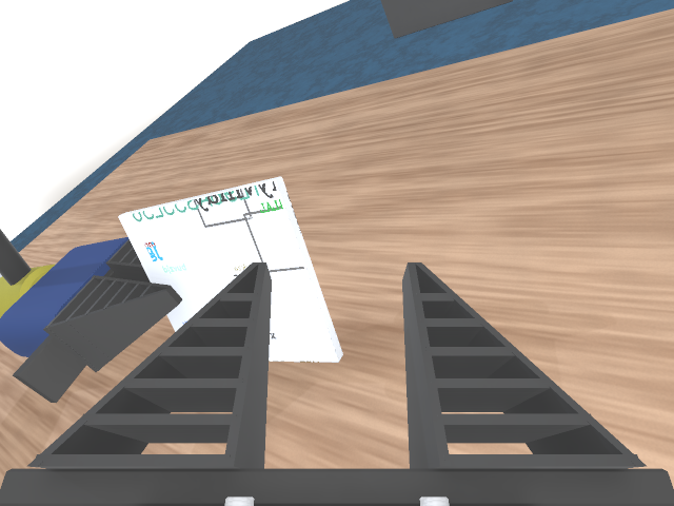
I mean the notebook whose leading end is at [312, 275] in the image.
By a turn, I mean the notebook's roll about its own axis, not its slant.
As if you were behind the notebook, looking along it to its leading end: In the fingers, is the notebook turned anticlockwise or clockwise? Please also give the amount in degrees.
17° anticlockwise
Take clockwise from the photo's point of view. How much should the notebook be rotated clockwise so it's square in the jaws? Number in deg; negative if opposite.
-17
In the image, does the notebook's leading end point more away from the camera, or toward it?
Toward
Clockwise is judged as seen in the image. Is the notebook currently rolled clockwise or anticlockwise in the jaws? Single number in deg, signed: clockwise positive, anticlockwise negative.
+17
